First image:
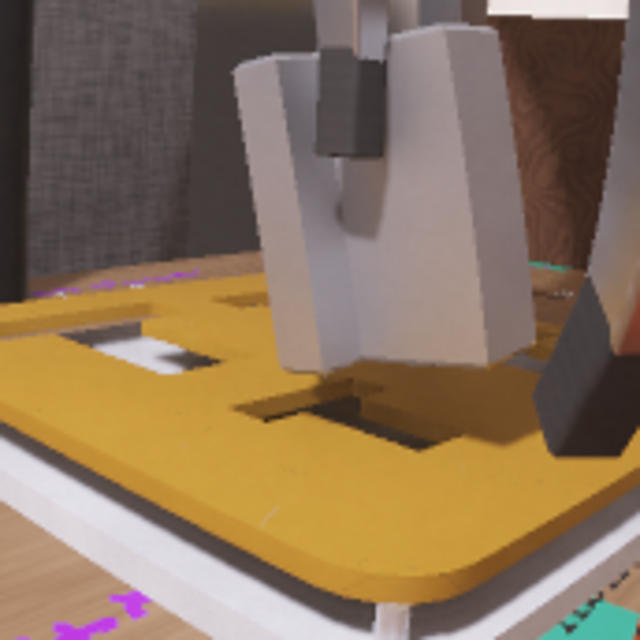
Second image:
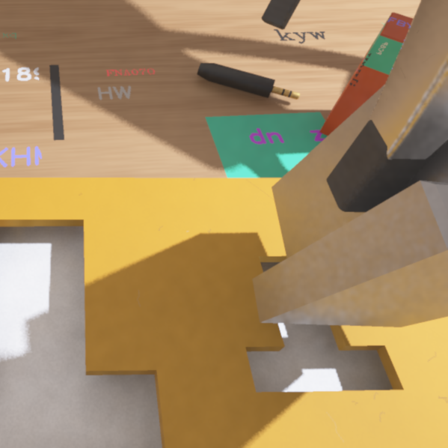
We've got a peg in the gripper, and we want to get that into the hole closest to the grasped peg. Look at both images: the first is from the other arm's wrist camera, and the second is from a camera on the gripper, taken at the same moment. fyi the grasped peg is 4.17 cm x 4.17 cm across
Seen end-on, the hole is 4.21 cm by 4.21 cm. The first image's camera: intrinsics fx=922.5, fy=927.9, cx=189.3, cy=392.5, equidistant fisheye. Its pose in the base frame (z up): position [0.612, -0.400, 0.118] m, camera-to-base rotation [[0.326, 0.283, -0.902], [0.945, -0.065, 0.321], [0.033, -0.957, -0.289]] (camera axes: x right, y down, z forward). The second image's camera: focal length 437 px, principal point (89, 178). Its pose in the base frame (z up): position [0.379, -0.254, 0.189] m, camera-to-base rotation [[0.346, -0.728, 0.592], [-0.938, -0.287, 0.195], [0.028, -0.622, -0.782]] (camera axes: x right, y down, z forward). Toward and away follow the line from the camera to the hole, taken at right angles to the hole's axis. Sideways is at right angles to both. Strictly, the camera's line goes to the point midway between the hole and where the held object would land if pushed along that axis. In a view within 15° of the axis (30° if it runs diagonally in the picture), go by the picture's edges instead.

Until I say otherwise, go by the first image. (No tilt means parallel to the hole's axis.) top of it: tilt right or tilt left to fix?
right

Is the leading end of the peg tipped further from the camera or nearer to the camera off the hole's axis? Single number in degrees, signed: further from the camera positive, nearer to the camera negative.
-1

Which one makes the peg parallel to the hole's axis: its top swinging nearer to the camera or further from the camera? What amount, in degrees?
1 deg nearer

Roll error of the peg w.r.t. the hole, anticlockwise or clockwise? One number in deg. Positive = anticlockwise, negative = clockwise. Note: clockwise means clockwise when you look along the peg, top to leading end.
-1

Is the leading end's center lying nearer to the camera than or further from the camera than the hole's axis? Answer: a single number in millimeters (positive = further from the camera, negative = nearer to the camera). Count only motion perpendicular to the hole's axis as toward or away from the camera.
-7.1

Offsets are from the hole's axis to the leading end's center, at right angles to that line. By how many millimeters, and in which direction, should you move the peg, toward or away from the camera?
7.1 mm away from the camera
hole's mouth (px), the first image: (365, 415)
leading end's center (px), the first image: (425, 353)
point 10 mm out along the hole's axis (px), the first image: (369, 369)
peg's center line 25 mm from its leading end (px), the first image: (410, 229)
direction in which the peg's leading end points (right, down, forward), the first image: [0.16, 0.96, 0.22]
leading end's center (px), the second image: (311, 253)
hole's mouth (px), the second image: (305, 316)
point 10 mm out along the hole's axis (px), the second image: (320, 304)
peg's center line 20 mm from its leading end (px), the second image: (356, 228)
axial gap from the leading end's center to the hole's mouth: 16.2 mm
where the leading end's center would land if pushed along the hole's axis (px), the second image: (290, 277)
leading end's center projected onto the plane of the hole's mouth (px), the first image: (417, 431)
